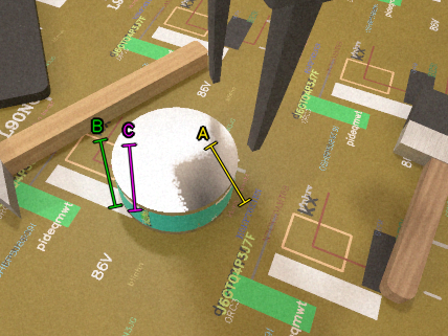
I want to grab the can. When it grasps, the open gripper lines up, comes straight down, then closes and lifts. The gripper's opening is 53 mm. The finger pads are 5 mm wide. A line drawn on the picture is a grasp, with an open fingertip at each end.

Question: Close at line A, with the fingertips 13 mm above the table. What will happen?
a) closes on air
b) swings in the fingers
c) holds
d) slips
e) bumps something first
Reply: e
